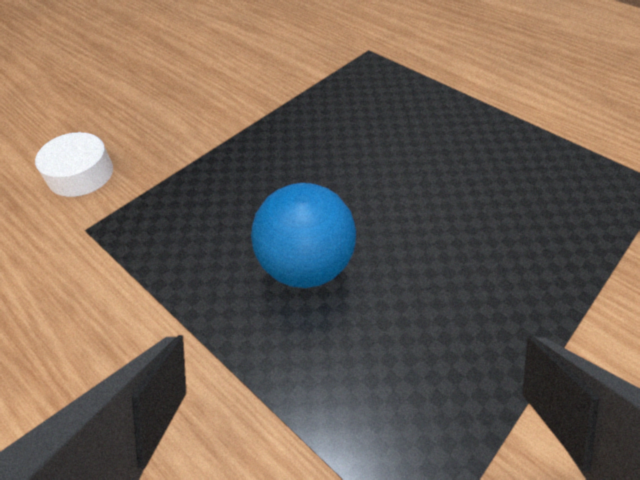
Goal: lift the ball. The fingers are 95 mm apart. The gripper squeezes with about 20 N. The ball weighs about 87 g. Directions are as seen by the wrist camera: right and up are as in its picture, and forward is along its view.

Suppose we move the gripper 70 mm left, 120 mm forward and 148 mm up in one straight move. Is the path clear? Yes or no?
Yes

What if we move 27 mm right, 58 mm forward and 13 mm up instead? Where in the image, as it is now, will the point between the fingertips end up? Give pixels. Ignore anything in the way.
[412, 296]

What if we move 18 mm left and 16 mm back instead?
[285, 381]

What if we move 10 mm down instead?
[354, 399]

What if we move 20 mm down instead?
[354, 434]
